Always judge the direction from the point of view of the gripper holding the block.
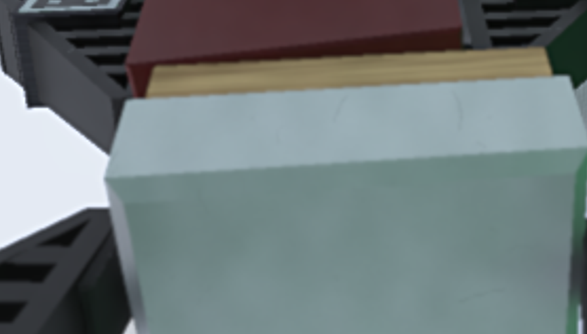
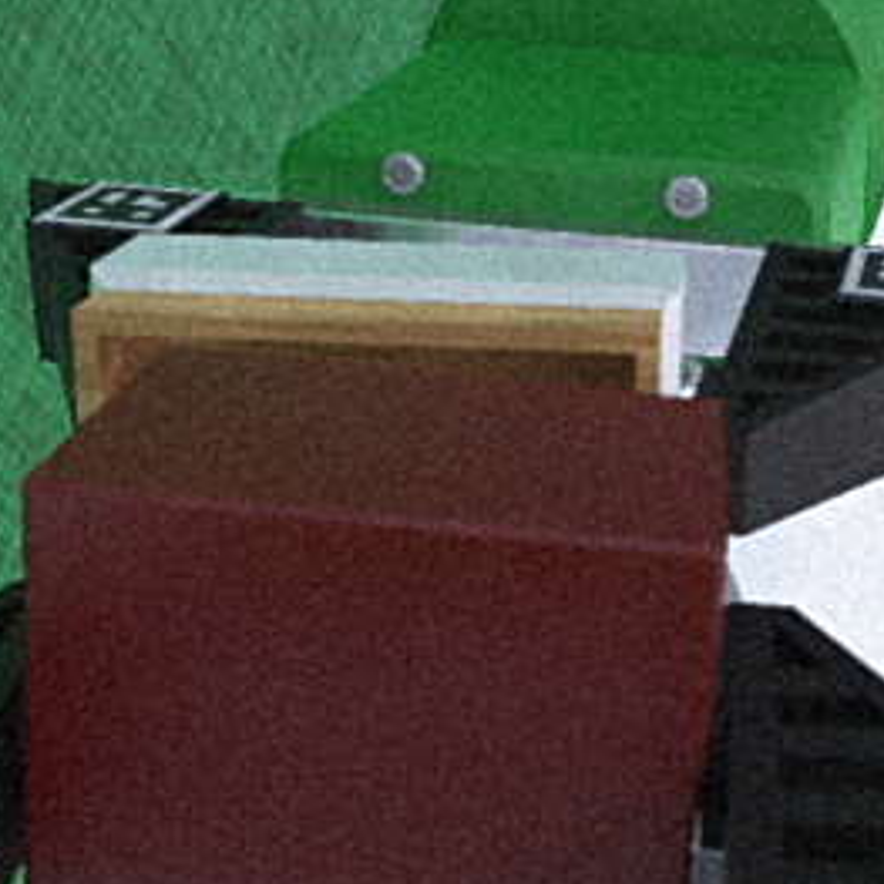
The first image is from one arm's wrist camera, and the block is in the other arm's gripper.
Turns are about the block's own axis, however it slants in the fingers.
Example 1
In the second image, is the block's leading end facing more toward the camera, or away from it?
away
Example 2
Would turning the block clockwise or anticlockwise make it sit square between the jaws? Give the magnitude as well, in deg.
anticlockwise, 4°
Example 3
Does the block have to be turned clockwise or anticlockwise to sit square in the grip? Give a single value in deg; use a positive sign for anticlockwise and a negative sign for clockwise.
+4
